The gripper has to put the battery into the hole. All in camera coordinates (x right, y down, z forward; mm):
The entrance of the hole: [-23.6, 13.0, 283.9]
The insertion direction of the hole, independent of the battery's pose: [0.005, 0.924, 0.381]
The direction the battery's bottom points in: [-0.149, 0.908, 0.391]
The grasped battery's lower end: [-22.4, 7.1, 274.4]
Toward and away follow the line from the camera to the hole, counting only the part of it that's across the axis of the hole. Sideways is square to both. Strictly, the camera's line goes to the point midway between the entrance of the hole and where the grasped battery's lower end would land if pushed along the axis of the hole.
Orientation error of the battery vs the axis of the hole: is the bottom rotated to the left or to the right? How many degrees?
8.8 deg left
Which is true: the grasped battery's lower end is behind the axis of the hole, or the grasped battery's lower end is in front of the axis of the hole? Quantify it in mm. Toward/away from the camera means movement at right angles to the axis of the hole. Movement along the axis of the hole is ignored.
6.6 mm in front
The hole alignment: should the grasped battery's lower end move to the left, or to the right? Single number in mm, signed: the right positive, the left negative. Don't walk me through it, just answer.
-0.6
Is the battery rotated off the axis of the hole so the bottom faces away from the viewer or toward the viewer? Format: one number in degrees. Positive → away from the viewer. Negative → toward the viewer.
1.7
